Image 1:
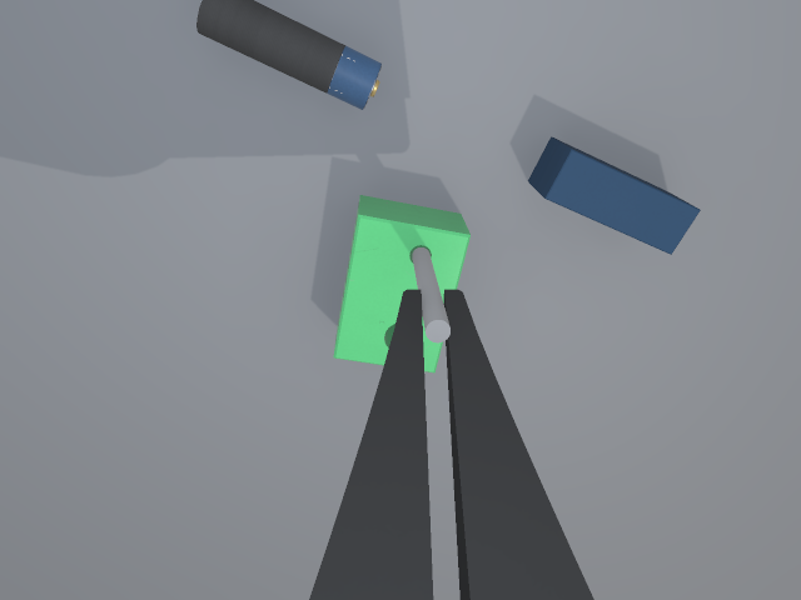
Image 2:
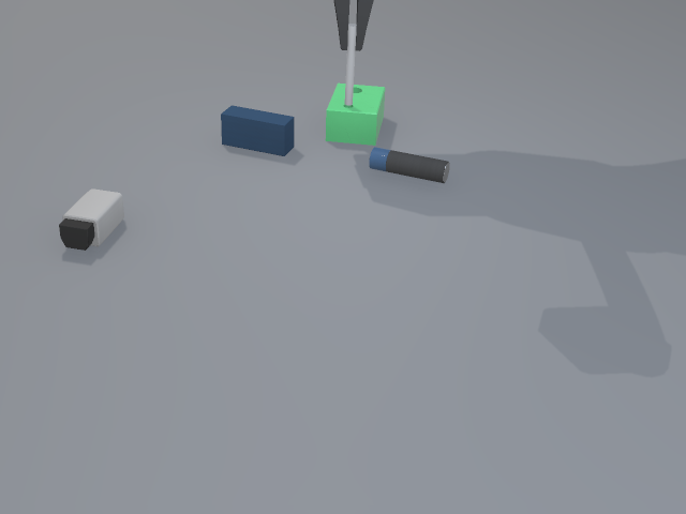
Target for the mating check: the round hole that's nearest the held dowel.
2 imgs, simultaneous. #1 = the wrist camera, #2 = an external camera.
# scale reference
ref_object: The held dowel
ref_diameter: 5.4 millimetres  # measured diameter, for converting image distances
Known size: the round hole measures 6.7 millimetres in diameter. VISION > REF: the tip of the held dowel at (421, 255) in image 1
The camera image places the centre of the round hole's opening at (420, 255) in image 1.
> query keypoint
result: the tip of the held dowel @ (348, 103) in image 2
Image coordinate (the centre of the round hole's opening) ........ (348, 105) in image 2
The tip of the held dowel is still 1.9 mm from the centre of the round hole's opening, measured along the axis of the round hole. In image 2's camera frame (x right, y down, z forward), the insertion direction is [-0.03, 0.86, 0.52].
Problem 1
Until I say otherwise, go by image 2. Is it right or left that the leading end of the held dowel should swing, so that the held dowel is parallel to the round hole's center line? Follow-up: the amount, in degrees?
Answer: Right, 1°
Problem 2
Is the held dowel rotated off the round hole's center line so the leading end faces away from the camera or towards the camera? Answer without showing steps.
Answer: Away
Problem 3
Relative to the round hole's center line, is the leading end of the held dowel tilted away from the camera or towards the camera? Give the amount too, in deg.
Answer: Away, 4°
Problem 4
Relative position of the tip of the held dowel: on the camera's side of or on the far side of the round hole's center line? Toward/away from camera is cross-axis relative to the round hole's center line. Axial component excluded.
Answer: Camera's side
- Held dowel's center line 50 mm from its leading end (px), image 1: (435, 320)
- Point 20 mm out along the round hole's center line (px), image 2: (349, 78)
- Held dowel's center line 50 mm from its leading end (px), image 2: (352, 33)
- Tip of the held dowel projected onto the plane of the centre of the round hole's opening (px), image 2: (348, 106)
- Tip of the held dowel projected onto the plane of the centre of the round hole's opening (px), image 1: (420, 253)
